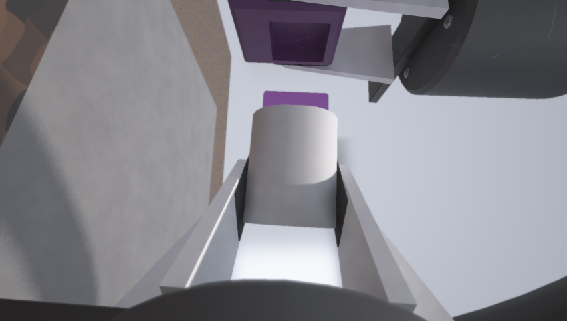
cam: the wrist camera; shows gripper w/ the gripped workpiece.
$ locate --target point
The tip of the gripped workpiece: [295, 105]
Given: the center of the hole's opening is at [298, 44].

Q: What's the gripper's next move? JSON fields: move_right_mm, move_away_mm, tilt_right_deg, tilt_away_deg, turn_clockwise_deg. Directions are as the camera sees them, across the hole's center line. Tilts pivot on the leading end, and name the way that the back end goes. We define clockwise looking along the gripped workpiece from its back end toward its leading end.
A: {"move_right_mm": 0.0, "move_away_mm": 0.0, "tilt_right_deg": 0, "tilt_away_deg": 0, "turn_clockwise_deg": 0}
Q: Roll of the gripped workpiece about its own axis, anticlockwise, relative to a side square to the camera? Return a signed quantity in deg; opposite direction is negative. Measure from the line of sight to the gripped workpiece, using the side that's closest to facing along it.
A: 0
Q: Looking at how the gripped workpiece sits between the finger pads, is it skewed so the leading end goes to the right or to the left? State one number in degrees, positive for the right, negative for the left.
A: 0
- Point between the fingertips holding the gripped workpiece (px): [291, 174]
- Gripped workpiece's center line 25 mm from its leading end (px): [292, 161]
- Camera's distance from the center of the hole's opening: 12.7 cm
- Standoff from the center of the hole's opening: 30.9 mm
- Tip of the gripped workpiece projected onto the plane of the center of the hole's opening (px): [298, 44]
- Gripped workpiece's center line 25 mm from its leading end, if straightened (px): [292, 161]
